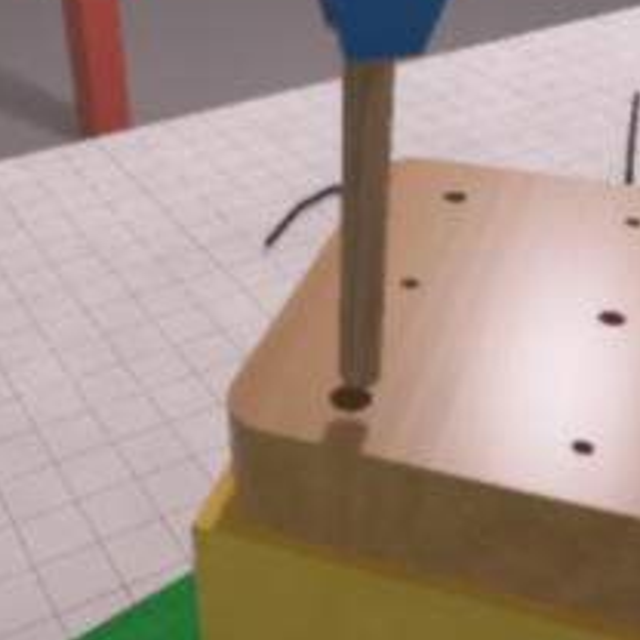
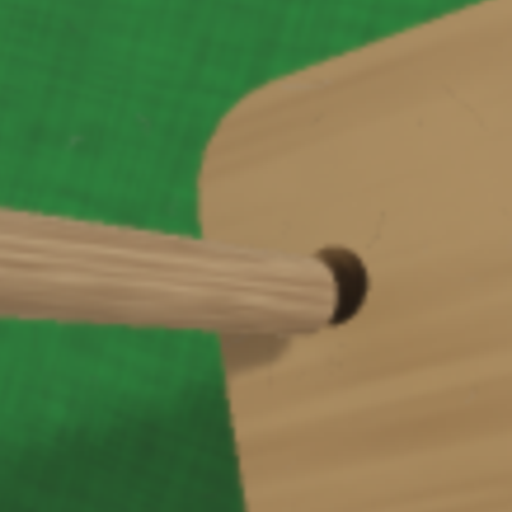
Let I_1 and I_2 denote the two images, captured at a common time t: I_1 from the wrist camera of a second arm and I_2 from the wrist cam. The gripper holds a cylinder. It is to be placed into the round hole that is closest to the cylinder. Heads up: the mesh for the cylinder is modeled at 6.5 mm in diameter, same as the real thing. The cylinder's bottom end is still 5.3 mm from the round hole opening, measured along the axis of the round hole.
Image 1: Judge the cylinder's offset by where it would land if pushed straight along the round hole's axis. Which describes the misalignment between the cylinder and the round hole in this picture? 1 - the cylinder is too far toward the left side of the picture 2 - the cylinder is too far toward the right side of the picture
2

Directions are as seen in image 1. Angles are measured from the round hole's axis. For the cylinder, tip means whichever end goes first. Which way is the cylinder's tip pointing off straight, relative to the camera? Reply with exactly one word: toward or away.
away

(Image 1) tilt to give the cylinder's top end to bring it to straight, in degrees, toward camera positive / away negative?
-6°
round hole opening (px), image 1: (350, 398)
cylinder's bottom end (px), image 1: (359, 373)
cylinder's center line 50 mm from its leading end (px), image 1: (368, 76)
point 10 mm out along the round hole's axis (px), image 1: (350, 345)
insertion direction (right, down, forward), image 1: [0.04, 0.85, 0.52]
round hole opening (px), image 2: (331, 286)
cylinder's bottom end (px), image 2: (302, 296)
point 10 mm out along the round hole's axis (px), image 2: (274, 269)
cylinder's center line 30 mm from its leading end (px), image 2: (44, 267)
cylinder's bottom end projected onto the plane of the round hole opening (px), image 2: (332, 304)
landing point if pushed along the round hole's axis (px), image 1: (359, 401)
